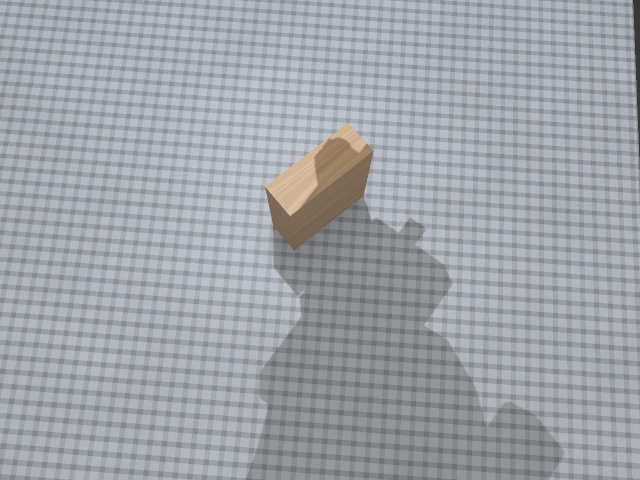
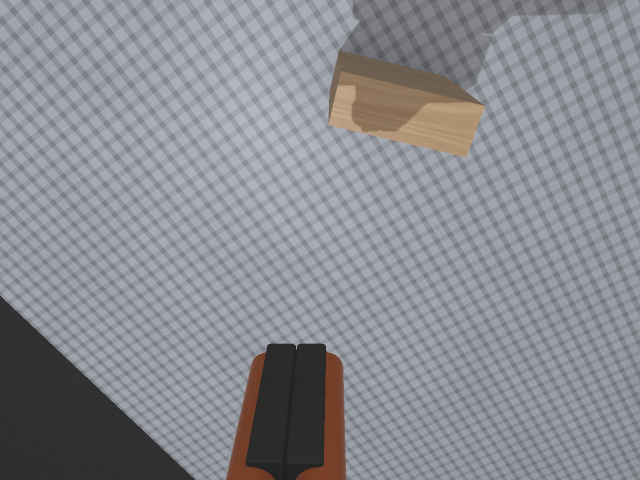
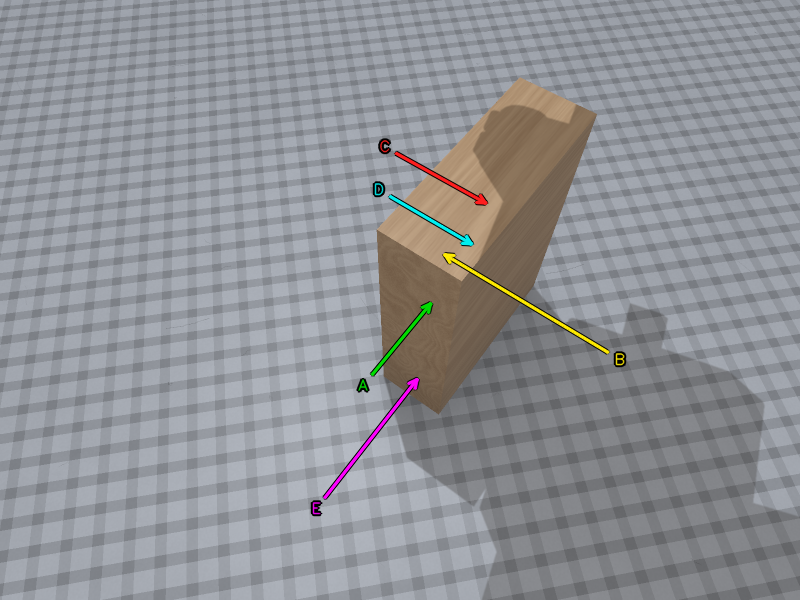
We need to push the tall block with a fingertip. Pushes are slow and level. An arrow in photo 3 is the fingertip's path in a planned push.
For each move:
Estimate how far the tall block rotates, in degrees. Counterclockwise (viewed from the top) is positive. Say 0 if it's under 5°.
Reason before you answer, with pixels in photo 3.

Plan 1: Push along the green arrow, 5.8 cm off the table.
Center of mass: [474, 264]
Path: [372, 374] to [430, 303]
The line of the push goes through the center of mass.
That leaves almost no lever to turn it.
Answer: 0
